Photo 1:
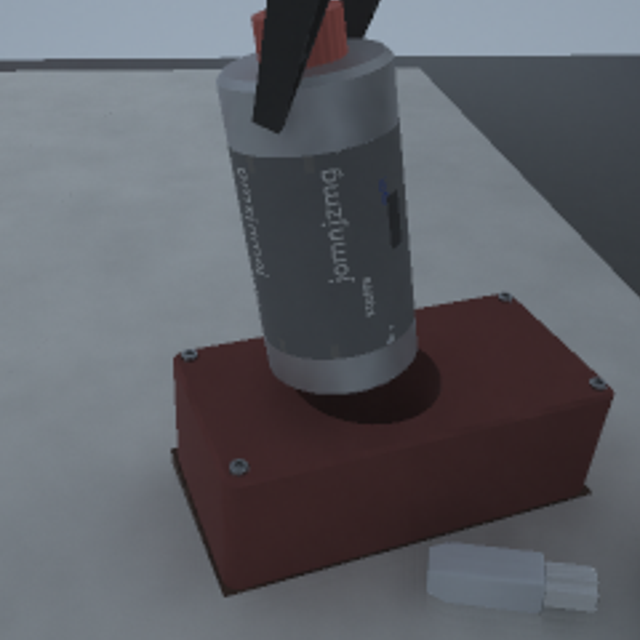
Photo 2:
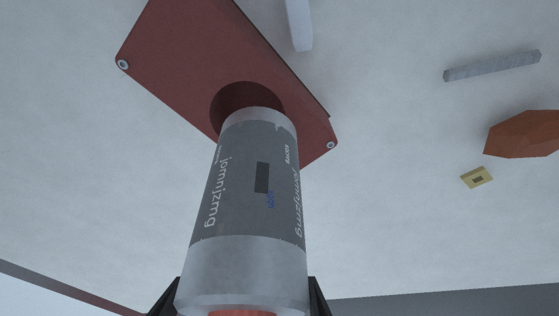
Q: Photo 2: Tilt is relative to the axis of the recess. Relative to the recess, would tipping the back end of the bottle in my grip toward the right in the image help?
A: No

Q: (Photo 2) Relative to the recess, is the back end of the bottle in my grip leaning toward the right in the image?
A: Yes

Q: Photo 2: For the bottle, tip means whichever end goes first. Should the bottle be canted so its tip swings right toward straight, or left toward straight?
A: Right

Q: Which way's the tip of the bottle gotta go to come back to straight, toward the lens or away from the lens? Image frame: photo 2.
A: Away

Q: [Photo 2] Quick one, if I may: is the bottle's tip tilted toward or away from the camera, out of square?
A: Toward

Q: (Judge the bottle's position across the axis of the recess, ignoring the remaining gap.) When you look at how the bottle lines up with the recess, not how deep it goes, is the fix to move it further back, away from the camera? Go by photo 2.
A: No

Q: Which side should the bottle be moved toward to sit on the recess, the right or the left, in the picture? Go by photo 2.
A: left

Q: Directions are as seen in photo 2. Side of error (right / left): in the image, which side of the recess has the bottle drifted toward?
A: Right
